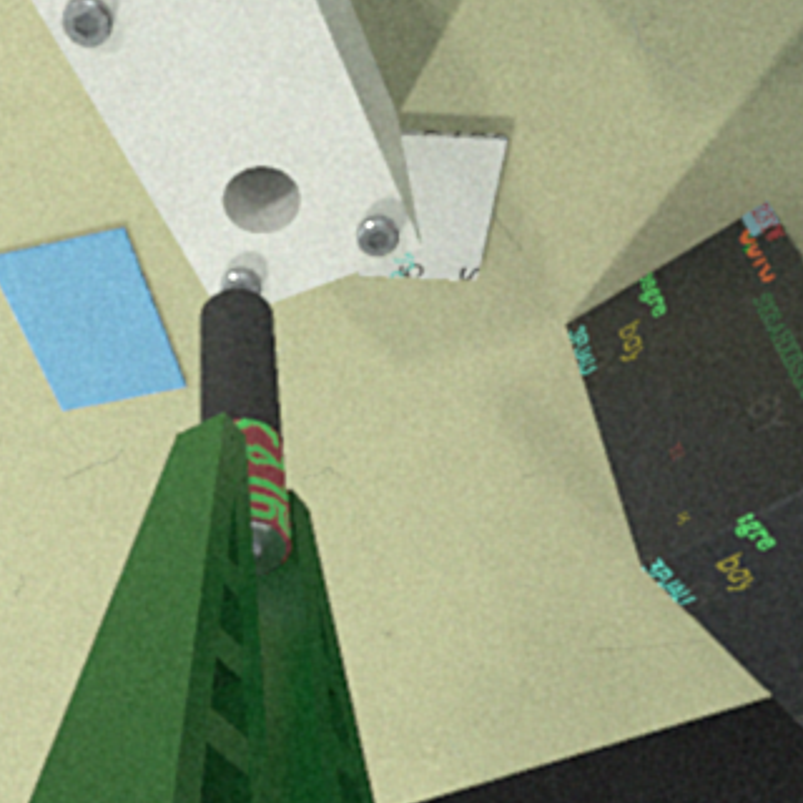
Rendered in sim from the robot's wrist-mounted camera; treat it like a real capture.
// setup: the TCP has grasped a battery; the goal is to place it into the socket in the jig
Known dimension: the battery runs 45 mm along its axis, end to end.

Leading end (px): [236, 316]
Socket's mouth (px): [261, 200]
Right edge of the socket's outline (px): [301, 200]
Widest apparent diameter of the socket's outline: 79 px
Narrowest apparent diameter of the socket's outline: 68 px
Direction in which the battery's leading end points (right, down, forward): [-0.05, -0.68, 0.73]
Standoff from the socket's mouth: 22.4 mm
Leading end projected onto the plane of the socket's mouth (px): [237, 227]
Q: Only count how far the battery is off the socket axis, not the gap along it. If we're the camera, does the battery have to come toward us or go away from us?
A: toward us
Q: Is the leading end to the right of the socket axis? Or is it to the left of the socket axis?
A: Left
